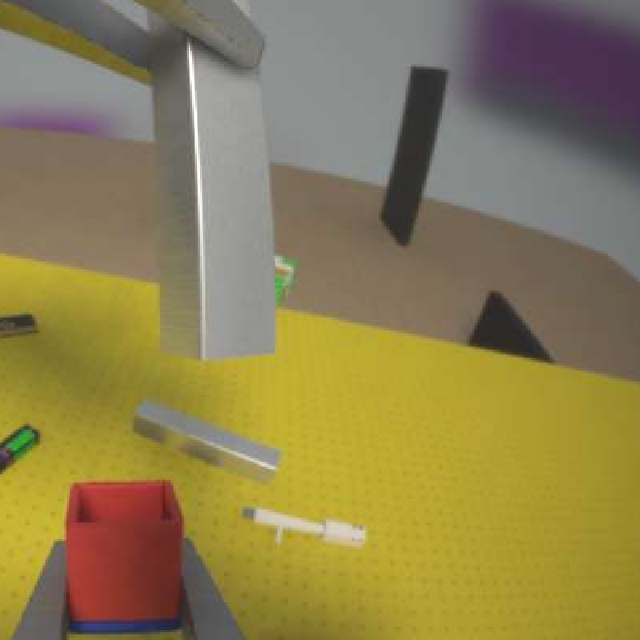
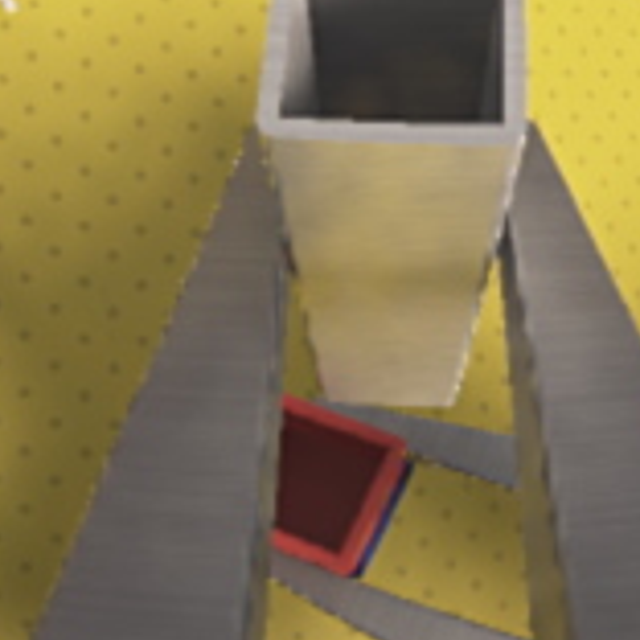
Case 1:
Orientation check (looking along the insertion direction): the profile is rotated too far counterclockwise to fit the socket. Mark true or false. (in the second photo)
True
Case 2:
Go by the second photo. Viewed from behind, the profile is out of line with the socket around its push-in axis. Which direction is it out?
Counterclockwise
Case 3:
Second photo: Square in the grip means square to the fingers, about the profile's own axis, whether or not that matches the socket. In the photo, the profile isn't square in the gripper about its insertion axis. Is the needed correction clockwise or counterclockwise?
Counterclockwise
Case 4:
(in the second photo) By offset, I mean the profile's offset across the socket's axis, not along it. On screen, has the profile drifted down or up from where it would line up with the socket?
Up
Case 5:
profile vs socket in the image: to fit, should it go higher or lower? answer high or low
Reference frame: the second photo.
low
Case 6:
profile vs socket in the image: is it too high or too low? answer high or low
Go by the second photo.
high
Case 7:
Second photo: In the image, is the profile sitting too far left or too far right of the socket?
Right
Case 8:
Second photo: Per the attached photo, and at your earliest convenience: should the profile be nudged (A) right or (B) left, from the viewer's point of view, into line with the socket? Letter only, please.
B
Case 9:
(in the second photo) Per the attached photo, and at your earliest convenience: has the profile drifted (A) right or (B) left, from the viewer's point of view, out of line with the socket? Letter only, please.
A
